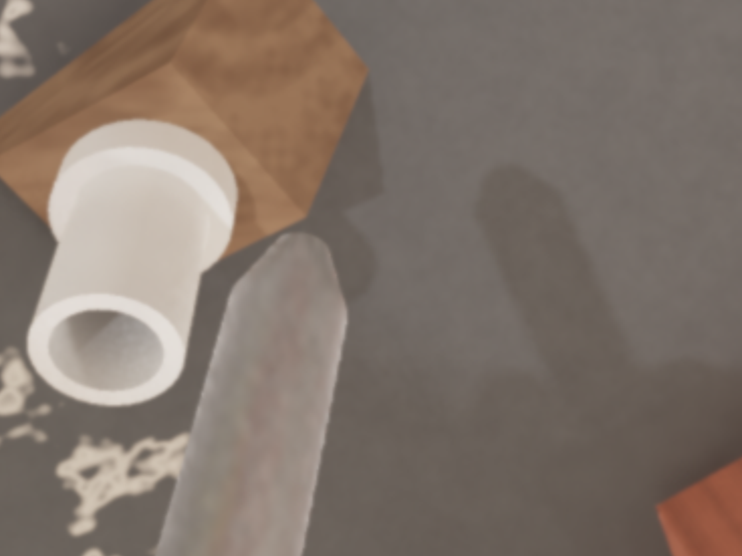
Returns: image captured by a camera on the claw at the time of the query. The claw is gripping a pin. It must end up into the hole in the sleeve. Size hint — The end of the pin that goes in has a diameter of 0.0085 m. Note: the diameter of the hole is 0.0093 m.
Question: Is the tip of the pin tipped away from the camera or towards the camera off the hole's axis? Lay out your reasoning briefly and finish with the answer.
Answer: If it were straight, the pin would be seen about 45° from end-on
It's seen about 52° from end-on
Its tail end leans 52 - 45 = 7° away from the camera, so its tip points towards the camera
Final answer: Towards
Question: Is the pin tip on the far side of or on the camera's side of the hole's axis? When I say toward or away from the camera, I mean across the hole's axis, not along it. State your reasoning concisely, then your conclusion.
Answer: Tip at [302, 251], hole at [106, 350]
Gap along the axis ≈ 2.4 mm
Pushed straight in, it lands at [304, 228]
Its miss has a component of 150.9 px towards the camera
Scale that way ≈ 9.37 px/mm
Offset = 150.9 / 9.37 = 16.1 mm
Final answer: Camera's side
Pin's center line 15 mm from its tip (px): [257, 436]
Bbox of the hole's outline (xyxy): [47, 308, 164, 391]
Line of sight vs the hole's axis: 49°
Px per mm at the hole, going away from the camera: 8.8
